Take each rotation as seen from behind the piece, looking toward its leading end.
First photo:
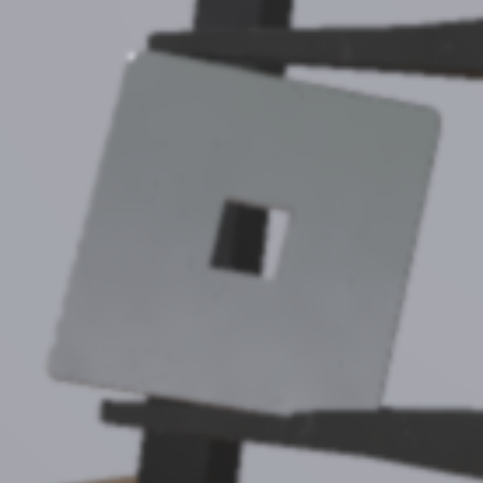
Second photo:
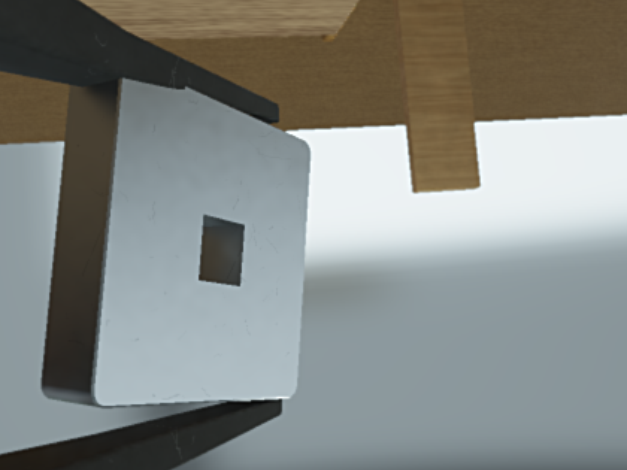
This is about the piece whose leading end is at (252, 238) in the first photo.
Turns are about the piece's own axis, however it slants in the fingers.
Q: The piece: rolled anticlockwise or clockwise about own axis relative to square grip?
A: anticlockwise
